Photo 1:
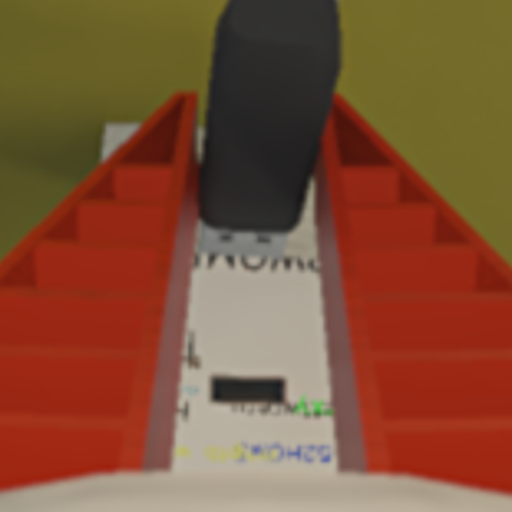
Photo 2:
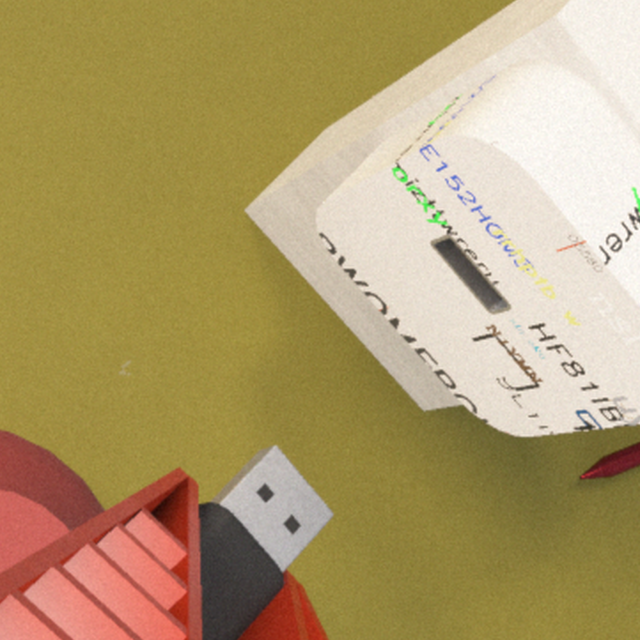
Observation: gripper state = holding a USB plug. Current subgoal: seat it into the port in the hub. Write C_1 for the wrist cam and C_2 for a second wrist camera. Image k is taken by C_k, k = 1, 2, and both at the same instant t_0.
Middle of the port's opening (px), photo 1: x=247, y=390
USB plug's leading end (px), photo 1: x=241, y=243
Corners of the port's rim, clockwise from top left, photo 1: x=211, y=377, x=284, y=379, x=284, y=403, x=210, y=401
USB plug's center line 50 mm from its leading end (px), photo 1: x=280, y=34
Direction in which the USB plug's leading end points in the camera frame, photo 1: [-0.13, 0.59, 0.80]
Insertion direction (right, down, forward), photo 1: [-0.07, 0.73, 0.68]
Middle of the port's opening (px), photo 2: x=470, y=275
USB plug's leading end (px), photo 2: x=297, y=482
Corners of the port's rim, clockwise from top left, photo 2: x=432, y=244, x=450, y=237, x=509, y=306, x=490, y=311
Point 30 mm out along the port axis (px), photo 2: x=326, y=432
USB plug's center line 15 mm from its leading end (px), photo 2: x=223, y=561
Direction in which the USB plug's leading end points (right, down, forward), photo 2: [0.62, -0.65, 0.45]
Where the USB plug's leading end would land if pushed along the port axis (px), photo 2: x=472, y=289
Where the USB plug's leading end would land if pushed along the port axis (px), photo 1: x=234, y=378

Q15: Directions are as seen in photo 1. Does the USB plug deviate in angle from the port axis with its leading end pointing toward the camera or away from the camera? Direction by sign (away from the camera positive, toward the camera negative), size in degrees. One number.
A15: 11

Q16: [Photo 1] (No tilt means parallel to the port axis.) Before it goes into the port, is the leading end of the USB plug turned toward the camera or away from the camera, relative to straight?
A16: away

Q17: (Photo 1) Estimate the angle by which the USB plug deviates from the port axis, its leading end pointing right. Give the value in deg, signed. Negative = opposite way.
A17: -4

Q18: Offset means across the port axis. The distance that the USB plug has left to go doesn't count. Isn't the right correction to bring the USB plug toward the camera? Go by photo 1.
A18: Yes

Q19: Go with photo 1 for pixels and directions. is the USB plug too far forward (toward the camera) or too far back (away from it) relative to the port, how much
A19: too far back, 2 mm

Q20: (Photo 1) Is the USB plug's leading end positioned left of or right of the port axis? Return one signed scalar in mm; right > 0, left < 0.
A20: -2

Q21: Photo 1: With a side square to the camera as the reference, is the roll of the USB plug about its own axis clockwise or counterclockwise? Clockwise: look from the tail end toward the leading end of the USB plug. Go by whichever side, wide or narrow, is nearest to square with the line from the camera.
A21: Counterclockwise
